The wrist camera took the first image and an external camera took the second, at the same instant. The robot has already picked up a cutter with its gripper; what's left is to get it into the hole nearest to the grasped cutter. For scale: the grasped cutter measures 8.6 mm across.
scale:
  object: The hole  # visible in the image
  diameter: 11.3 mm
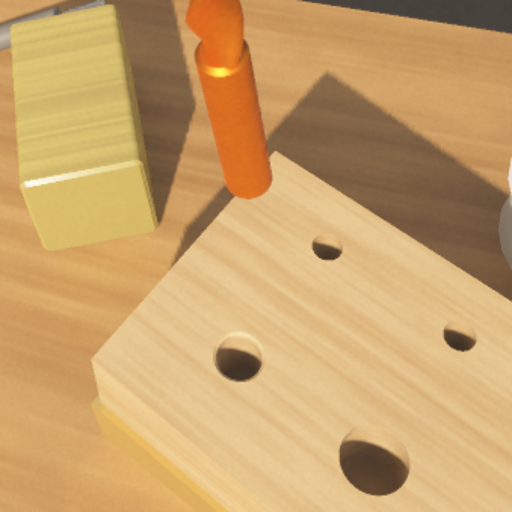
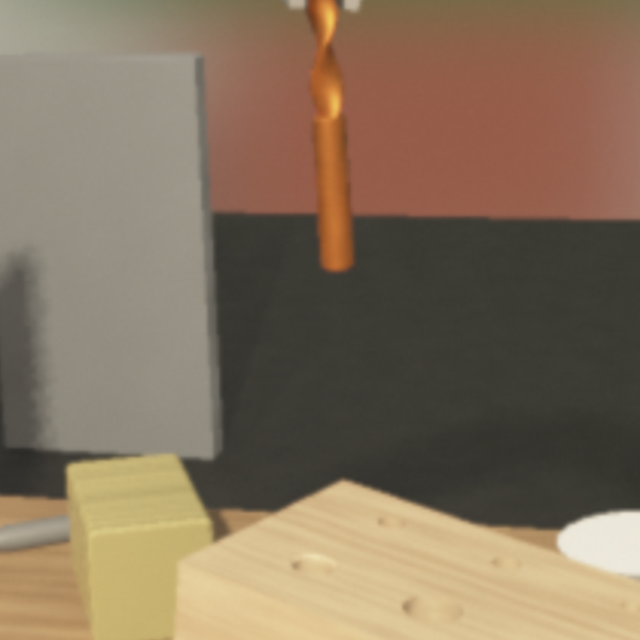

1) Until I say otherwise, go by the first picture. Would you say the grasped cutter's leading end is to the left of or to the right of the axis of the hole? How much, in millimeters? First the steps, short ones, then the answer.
Leading end at (249, 180), hole at (239, 356)
Gap along the axis ≈ 84.4 mm
Pushed straight in, it lands at (239, 359)
Its miss has a component of 0.9 px right
Scale that way ≈ 4.14 px/mm
Offset = 0.9 / 4.14 = 0.2 mm
=> right, 0.2 mm
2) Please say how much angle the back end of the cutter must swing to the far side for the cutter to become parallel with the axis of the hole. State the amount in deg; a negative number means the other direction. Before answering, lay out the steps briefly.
If it were straight, the cutter would be seen about 31° from end-on
It's seen about 30° from end-on
Its back end leans 31 - 30 = 1° to the near side, so its leading end points to the far side
=> 1
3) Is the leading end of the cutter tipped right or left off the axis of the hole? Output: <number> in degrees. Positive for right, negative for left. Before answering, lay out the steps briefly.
Leading end at (249, 180)
50 mm back along its center line: (212, 10)
If it were straight, that would be at (258, 3)
The difference has a component of 45.5 px left
At about 6.85 px/mm, that's 45.5 / 6.85 = 6.6 mm
Its back end leans asin(6.6 / 50) = 8° that way, so its leading end points right
=> 8
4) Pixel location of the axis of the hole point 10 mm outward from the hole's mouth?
(239, 340)
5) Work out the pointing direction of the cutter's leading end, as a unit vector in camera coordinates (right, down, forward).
[0.21, 0.61, 0.77]
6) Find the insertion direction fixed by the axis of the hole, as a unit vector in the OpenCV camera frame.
[0.08, 0.63, 0.77]
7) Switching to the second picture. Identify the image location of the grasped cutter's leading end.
(337, 266)
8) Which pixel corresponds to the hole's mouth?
(313, 564)
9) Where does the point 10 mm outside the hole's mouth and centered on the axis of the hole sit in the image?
(316, 530)
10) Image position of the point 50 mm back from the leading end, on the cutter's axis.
(326, 76)
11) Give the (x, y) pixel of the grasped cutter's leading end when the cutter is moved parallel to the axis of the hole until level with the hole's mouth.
(314, 566)
